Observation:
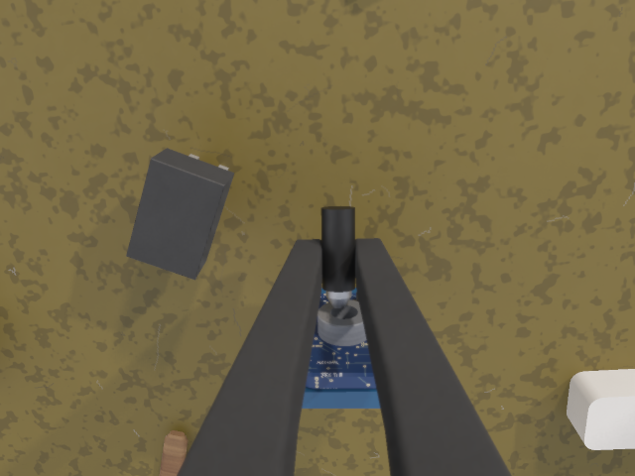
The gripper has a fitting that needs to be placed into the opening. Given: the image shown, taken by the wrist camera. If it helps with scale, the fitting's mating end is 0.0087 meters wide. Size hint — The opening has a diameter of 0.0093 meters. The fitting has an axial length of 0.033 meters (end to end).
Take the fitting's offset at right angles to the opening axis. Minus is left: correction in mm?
1.8 mm
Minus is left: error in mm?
-1.8 mm
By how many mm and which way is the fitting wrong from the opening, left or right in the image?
1.8 mm left
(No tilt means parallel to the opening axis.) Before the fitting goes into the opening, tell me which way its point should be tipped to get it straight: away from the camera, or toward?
Away
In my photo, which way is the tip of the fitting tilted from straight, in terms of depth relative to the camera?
Toward the camera
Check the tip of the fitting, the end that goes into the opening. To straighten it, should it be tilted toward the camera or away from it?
Away from it
